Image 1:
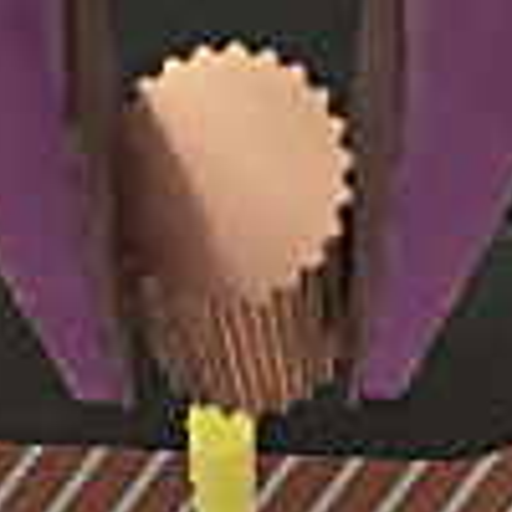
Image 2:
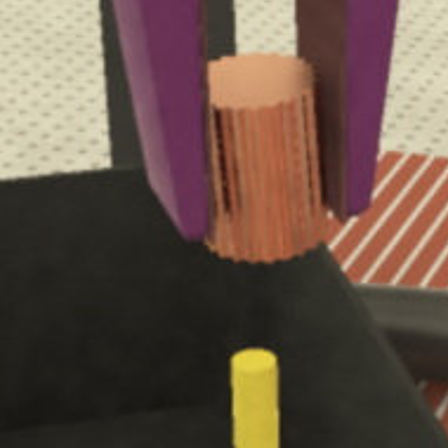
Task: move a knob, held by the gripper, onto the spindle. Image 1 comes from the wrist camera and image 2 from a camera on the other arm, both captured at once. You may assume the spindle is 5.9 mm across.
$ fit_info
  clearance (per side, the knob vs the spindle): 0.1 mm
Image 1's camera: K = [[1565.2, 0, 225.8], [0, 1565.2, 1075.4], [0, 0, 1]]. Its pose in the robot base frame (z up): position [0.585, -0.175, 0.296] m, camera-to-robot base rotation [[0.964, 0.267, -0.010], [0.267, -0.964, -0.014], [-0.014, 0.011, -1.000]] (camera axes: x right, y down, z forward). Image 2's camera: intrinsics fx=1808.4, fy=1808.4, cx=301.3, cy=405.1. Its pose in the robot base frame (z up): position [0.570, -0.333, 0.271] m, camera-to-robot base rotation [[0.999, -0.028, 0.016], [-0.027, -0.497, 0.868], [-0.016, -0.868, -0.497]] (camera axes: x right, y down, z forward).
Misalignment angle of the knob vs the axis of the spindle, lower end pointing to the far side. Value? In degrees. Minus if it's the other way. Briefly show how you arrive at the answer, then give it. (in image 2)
If it were straight, the knob would be seen about 66° from end-on
It's seen about 61° from end-on
Its tail end leans 66 - 61 = 5° to the near side, so its lower end points to the far side
Answer: 5
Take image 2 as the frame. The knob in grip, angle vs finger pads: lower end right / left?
Right
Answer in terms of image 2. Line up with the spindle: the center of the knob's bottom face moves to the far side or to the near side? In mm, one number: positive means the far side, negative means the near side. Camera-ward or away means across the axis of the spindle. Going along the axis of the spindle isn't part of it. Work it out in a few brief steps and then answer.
Image 2: lower end at (266, 230), spindle at (254, 360)
Image 1: lower end at (250, 311), spindle at (221, 422)
Let g be the gap along the axis, d the offset away from image 2's camera, and s the offset to the right in image 2
s ≈ 2.2 mm
In image 2 it looks 16.7 mm out along the axis: 0.88 g + 0.47 d = 16.7
In image 1 it looks 7.8 mm out along the axis: 0.38 g + 0.88 d - 0.28 s = 7.8
Solving: g = 18.0 mm, d = 1.8 mm
Answer: -1.8
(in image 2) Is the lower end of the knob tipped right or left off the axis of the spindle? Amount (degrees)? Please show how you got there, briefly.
Lower end at (266, 230)
20 mm back along its center line: (252, 88)
If it were straight, that would be at (262, 82)
The difference has a component of 9.9 px left
At about 8.13 px/mm, that's 9.9 / 8.13 = 1.2 mm
Its tail end leans asin(1.2 / 20) = 3° that way, so its lower end points right
Answer: Right, 3°
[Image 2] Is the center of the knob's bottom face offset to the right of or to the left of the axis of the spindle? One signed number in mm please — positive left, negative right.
-2.2
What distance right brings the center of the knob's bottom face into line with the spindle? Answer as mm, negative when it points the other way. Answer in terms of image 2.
-2.2
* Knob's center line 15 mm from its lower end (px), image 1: (232, 222)
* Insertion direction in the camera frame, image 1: [0.01, -0.01, 1.00]
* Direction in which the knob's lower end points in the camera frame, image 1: [0.10, -0.08, 0.99]
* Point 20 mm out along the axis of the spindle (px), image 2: (249, 222)
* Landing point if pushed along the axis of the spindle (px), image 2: (270, 353)
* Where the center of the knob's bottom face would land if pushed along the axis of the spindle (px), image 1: (250, 407)
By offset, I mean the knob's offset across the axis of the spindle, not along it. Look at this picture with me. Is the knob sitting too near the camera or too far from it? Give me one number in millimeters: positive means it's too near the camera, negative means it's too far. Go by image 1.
-1.2 mm
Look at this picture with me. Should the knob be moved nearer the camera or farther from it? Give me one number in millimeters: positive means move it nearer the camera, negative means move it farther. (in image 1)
+1.2 mm
